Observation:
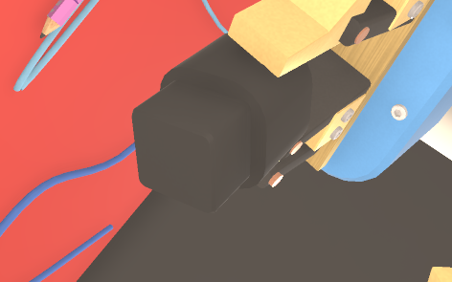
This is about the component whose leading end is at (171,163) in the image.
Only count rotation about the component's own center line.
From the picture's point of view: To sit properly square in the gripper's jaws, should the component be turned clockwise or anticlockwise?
clockwise

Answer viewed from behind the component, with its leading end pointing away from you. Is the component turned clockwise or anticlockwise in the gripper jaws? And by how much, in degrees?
clockwise, 22°

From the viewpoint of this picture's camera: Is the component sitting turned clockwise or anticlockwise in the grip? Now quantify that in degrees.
anticlockwise, 22°
